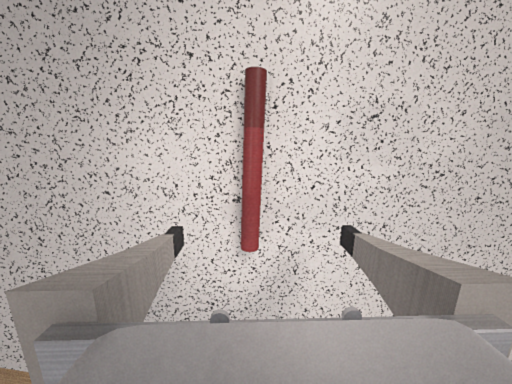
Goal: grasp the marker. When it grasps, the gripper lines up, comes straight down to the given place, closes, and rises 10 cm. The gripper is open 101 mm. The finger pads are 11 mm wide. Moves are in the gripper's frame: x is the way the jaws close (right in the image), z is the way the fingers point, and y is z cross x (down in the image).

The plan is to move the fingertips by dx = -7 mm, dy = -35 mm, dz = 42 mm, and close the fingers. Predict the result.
It's held firmly, and lifts cleanly.

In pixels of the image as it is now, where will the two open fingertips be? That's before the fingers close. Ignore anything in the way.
[187, 172] and [312, 173]

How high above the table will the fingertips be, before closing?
7 mm

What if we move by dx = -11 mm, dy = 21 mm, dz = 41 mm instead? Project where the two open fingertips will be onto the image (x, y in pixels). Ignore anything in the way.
[187, 238] and [304, 237]

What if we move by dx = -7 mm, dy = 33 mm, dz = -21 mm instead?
[164, 304] and [338, 301]

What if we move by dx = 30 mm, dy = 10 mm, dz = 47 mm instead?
[235, 223] and [348, 223]
